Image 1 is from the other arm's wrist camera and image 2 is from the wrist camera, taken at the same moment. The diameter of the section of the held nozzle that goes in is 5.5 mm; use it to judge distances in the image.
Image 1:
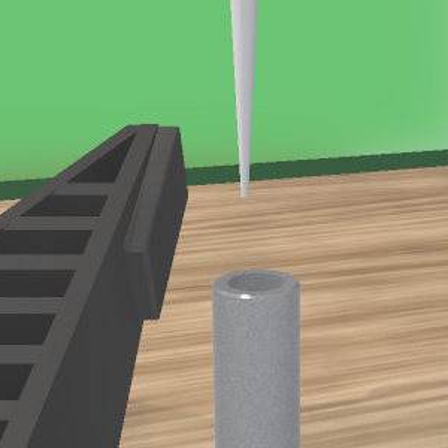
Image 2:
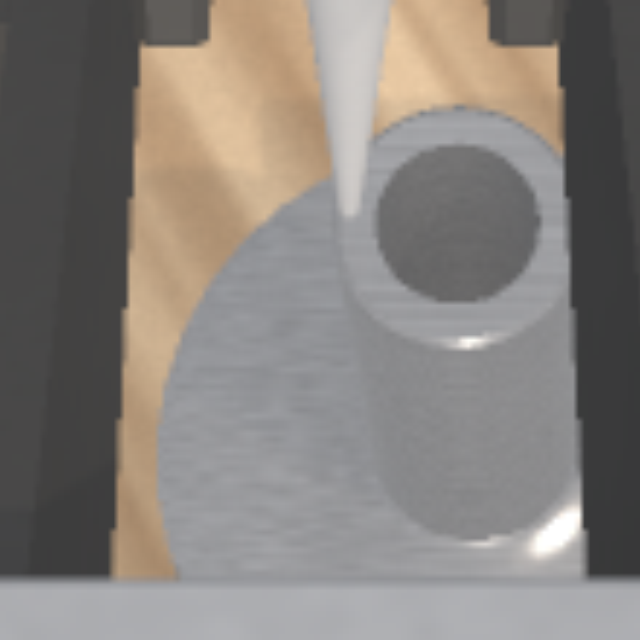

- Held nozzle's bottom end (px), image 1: (244, 196)
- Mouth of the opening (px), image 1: (256, 282)
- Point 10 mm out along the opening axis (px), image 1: (255, 220)
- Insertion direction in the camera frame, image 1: [-0.02, 0.97, 0.22]
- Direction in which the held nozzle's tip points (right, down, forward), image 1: [-0.03, 0.96, 0.27]
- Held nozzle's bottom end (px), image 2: (349, 206)
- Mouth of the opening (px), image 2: (457, 223)
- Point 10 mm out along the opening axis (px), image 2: (452, 165)
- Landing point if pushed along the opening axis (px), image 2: (360, 276)
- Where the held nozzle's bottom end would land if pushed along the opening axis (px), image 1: (245, 270)
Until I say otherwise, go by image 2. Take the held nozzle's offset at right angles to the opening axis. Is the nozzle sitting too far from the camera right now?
No
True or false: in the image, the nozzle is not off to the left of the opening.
False
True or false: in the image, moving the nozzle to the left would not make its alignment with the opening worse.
False
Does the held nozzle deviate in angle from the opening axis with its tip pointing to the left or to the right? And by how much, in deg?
Left, 3°
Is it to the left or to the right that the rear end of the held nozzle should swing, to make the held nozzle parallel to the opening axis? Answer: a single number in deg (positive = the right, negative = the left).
-3
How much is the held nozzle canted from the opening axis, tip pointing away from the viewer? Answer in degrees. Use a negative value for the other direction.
-1
